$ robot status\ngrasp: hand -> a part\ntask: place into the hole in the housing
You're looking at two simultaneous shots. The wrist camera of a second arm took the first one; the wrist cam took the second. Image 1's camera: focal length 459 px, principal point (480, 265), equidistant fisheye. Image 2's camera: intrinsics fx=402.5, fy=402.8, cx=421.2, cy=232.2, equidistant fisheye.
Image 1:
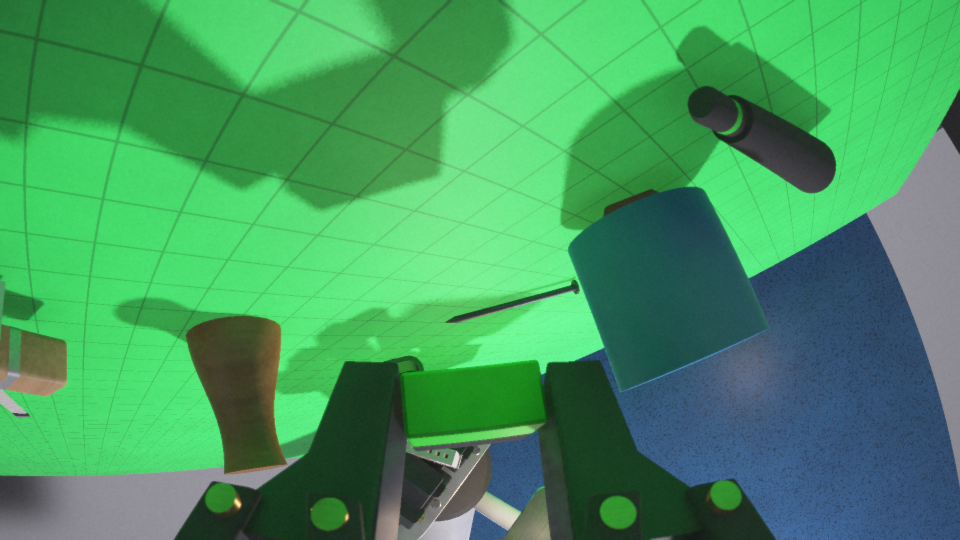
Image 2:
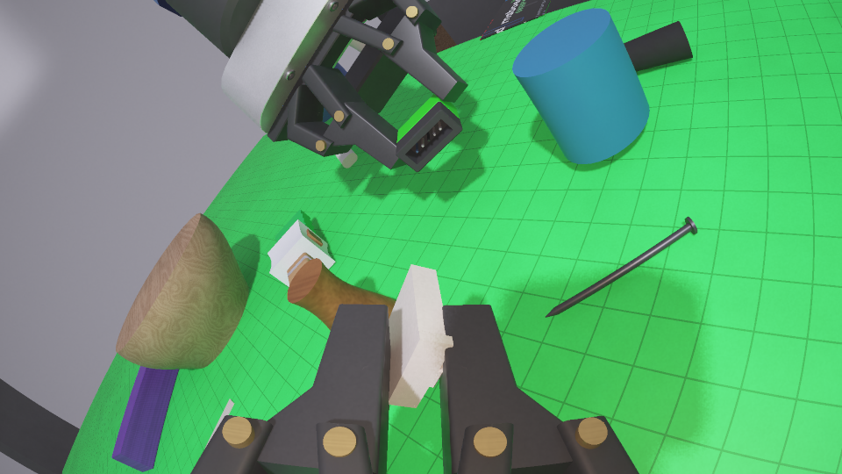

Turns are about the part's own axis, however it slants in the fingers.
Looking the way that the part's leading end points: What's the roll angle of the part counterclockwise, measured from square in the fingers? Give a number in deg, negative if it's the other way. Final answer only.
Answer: -18.7
